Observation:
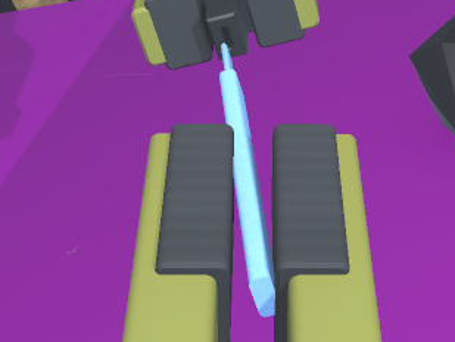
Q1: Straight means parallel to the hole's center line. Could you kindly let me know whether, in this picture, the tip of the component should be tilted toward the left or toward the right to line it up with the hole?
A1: The tip should be tilted toward the right.
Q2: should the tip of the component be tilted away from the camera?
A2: yes
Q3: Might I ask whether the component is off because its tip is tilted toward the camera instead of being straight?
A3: Yes
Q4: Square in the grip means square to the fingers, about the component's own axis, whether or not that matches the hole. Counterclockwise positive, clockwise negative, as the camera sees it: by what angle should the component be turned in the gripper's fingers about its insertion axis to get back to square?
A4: -16°
